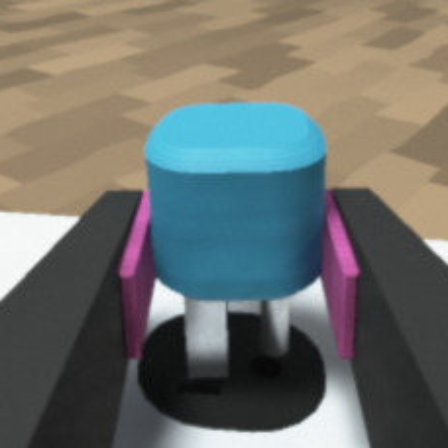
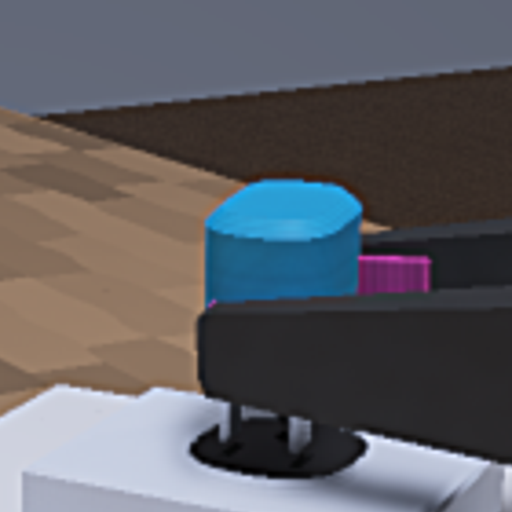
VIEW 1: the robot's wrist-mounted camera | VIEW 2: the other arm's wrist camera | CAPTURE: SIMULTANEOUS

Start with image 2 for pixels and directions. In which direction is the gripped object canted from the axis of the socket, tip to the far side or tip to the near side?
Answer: Far side
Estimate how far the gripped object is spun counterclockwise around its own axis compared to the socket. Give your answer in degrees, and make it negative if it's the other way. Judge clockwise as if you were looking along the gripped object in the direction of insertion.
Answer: 1
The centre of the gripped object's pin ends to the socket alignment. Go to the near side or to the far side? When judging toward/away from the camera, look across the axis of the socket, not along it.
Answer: Near side
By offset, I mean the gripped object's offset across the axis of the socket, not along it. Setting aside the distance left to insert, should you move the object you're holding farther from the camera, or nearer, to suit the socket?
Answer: Nearer
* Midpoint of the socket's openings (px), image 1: (231, 364)
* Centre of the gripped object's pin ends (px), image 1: (240, 349)
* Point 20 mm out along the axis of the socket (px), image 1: (239, 263)
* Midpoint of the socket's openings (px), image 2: (278, 446)
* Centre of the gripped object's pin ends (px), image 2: (275, 430)
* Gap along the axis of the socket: 2.4 mm
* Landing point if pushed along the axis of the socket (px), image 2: (275, 443)
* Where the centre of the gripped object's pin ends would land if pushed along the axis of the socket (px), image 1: (239, 360)
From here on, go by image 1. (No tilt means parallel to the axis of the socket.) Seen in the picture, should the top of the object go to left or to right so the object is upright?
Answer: right
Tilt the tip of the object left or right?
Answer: Left
